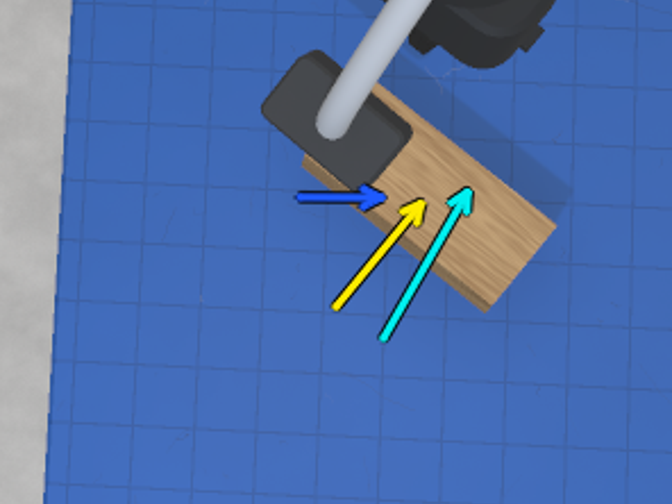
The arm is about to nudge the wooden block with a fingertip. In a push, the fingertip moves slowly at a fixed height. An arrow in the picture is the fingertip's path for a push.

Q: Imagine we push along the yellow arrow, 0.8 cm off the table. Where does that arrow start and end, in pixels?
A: From (336, 306) to (421, 203)

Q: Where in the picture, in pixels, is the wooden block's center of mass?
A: (427, 195)

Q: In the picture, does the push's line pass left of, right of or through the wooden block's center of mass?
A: Through it

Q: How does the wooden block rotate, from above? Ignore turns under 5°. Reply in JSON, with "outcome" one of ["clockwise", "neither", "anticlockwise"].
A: {"outcome": "neither"}
